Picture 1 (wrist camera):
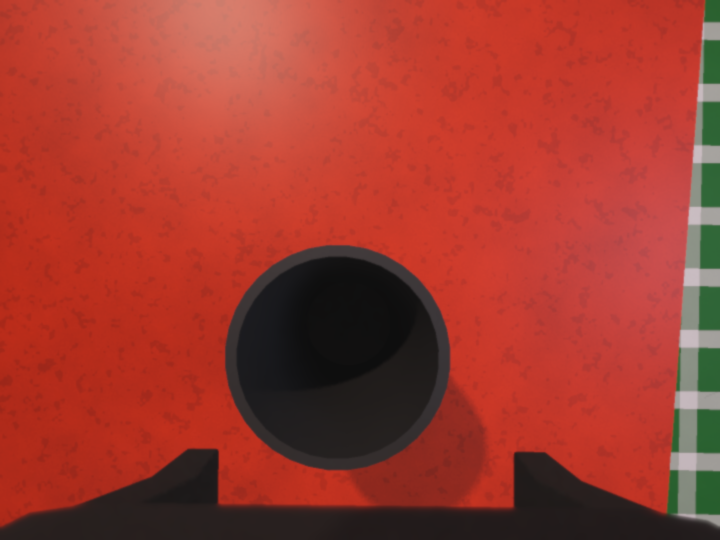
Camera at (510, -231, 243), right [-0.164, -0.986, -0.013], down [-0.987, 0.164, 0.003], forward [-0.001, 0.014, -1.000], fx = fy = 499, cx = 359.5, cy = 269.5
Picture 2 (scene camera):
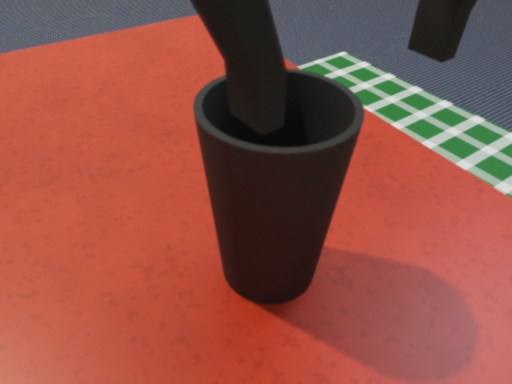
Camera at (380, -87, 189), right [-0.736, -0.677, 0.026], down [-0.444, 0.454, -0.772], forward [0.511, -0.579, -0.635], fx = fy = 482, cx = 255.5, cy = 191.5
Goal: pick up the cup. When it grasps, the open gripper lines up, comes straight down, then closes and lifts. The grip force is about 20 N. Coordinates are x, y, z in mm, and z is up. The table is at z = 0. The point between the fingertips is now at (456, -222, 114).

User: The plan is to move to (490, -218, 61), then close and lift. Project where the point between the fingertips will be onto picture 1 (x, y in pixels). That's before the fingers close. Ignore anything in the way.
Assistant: (340, 327)

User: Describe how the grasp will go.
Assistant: It's held firmly, and lifts cleanly.
